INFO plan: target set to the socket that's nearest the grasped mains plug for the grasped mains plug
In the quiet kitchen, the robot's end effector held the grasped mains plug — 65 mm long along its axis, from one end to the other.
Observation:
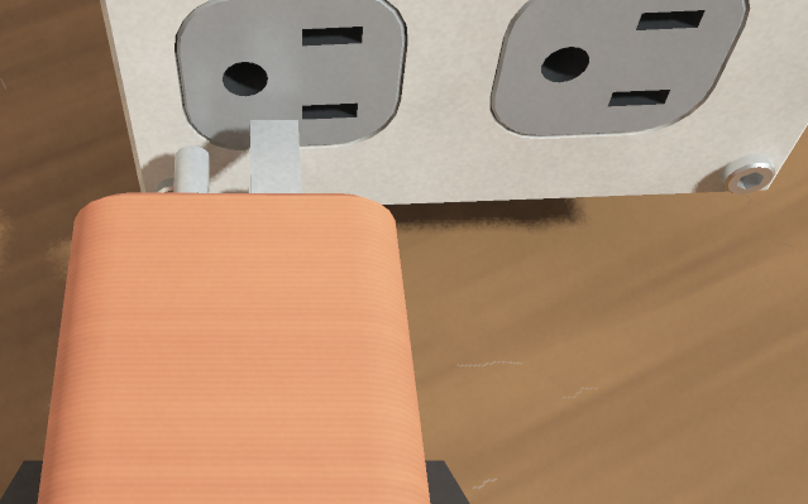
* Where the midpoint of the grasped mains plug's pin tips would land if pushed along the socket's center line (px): (235, 143)
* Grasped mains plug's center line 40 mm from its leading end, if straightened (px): (235, 415)
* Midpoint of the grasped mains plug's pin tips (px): (235, 155)
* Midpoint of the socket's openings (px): (290, 77)
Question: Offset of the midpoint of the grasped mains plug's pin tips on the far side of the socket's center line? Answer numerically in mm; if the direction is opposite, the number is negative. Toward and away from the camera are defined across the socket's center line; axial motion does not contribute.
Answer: 12
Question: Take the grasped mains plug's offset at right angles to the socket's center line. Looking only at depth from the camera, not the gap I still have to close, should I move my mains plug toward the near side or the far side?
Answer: Toward the near side.
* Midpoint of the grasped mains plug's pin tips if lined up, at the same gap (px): (291, 88)
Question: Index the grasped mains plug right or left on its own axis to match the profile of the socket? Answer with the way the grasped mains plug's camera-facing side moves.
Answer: Left
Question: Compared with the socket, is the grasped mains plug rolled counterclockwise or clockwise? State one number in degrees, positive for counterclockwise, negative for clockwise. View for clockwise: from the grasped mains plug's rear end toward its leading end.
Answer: -3
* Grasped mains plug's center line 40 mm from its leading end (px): (234, 416)
